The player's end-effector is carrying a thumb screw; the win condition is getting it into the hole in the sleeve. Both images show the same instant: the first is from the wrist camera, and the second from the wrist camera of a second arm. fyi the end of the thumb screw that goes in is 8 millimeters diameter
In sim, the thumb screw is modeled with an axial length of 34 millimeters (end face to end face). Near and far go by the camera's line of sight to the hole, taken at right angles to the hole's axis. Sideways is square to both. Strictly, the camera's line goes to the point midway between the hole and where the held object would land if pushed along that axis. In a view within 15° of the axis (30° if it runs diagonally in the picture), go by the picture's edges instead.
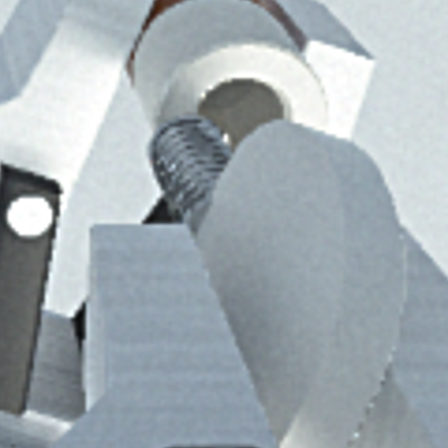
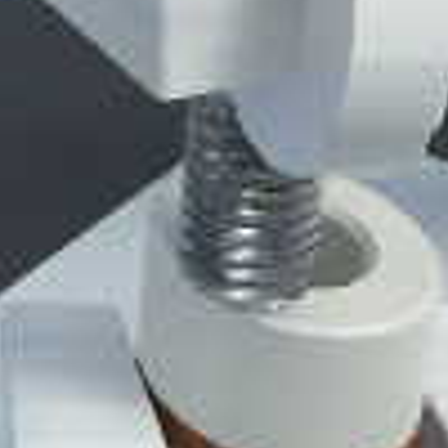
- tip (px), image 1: (186, 147)
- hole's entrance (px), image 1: (242, 121)
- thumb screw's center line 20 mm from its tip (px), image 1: (252, 291)
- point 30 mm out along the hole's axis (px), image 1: (371, 352)
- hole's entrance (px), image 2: (291, 234)
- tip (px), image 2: (242, 268)
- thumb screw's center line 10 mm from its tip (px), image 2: (258, 122)
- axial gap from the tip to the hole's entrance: 0.8 mm
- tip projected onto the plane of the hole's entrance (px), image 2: (241, 279)
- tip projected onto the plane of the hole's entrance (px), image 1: (184, 143)
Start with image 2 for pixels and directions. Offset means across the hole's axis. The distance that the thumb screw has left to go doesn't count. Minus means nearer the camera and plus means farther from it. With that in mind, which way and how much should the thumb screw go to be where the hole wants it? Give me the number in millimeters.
+5.6 mm
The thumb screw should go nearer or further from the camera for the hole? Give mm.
Further, 5.6 mm.
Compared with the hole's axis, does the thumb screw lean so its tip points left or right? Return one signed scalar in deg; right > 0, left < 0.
0
